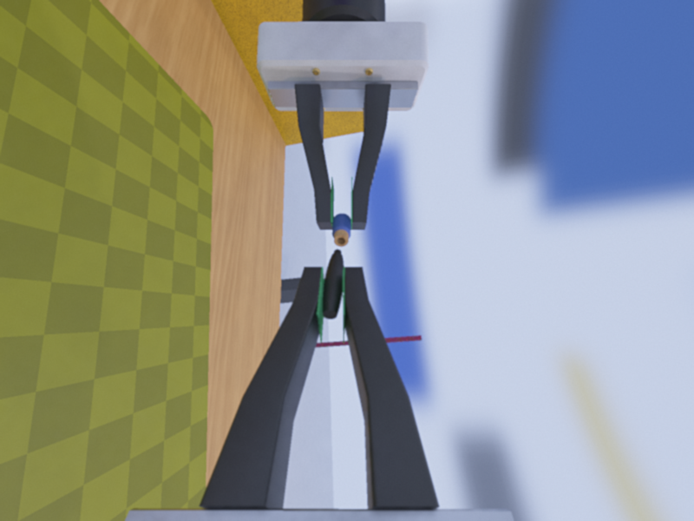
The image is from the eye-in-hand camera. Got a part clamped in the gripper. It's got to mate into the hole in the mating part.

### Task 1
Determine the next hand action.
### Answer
Swing the part's rear end 2 degrees right, pivoting on its tip. Move the part 1.8 mm right and 1.2 mm closer to the camera. Then guide it straight in.

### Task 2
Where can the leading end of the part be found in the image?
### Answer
(337,251)

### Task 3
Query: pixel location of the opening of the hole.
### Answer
(341,241)

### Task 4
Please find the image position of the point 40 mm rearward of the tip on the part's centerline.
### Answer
(331,303)

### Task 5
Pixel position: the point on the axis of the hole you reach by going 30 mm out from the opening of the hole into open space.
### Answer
(339,275)

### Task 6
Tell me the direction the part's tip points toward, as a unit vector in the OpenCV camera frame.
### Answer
[0.05, -0.66, 0.75]

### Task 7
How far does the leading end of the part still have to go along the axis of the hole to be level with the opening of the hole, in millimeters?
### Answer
8.9 mm

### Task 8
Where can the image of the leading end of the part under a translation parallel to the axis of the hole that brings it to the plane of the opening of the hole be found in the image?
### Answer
(338,242)

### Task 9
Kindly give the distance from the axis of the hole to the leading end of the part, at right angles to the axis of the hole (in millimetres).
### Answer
2.1 mm
